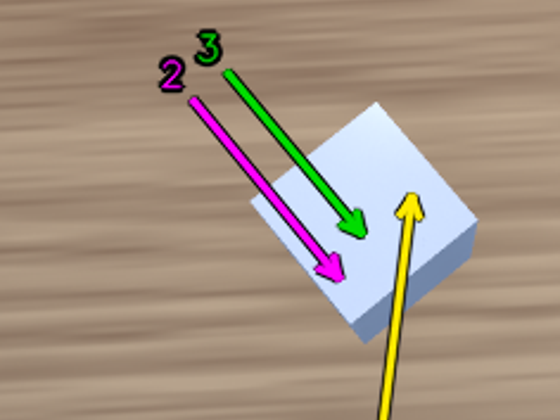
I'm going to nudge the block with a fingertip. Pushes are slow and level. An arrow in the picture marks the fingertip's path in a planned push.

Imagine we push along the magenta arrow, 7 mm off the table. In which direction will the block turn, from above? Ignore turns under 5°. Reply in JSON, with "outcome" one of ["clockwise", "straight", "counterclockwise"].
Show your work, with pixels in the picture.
The push goes from (193, 101) to (338, 277).
In the picture, it goes mostly down.
The center of mass is at (370, 232). Projected to the push's height, it's at (373, 244).
The push's line passes left of the center of mass.
Pushing down, left of the center of mass, turns it counterclockwise.
Answer: {"outcome": "counterclockwise"}
